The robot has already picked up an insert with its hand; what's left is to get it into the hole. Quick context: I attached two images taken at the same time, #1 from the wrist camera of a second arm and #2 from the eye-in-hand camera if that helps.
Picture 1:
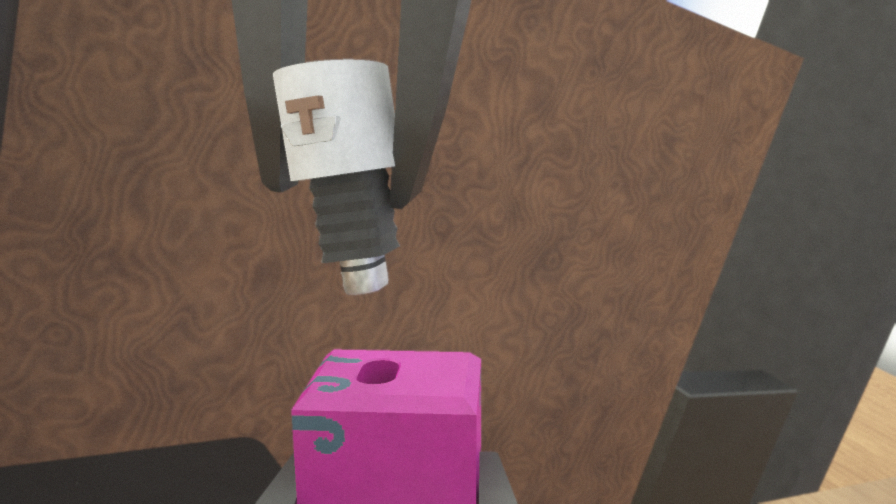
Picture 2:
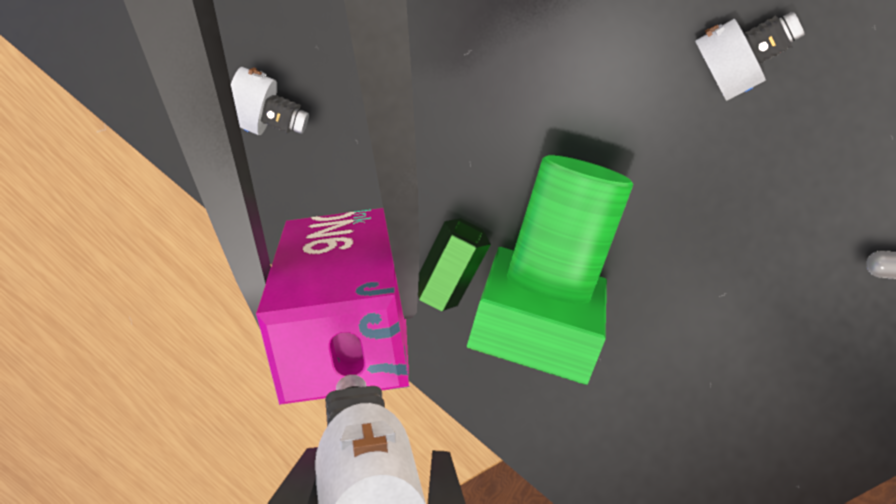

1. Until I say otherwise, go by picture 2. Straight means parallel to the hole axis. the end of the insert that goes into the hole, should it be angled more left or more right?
right
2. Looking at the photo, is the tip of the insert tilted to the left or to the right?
To the left.
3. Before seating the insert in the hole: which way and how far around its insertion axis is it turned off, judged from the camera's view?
clockwise 7°
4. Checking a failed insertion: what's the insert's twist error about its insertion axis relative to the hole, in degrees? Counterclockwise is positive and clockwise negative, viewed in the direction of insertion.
-7°
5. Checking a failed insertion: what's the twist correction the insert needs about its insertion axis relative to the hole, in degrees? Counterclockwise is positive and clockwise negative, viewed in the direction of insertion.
7°
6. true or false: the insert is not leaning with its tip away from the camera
true
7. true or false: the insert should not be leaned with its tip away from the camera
false
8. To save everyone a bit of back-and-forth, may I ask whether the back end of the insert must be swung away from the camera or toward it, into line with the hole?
Toward
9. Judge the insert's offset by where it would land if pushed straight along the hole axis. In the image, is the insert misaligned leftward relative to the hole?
No
